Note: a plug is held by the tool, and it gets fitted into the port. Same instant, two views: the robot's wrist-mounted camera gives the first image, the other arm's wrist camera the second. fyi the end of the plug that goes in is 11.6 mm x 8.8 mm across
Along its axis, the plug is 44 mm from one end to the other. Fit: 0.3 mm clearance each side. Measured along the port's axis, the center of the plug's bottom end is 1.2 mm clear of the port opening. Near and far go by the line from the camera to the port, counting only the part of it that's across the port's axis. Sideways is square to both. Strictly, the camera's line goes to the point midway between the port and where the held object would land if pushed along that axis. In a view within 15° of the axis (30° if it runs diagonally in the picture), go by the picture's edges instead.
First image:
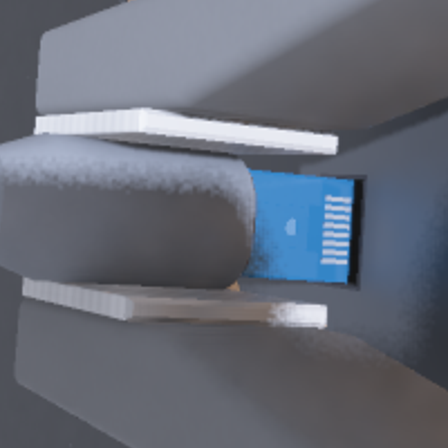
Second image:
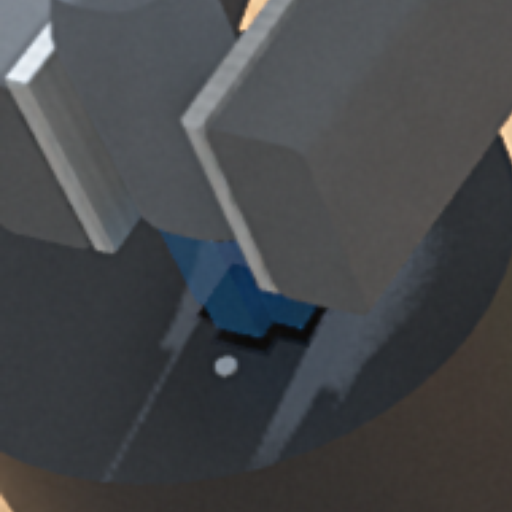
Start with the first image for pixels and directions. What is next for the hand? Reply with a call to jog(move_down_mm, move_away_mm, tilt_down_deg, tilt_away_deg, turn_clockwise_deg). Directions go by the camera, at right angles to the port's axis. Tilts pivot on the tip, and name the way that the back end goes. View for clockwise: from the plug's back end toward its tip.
jog(0.0, 0.3, 0, 0, 0)
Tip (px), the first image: (332,230)
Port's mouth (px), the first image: (339,230)
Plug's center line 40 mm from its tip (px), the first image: (19,204)
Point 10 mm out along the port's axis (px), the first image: (269,225)
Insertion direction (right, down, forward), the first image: [0.91, 0.10, 0.41]
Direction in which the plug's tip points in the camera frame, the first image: [0.90, 0.10, 0.41]
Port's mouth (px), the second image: (269,302)
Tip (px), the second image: (266,292)
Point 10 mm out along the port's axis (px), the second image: (237,238)
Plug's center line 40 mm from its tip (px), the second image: (128,5)
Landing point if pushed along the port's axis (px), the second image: (270,300)
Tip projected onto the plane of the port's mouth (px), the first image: (341,230)
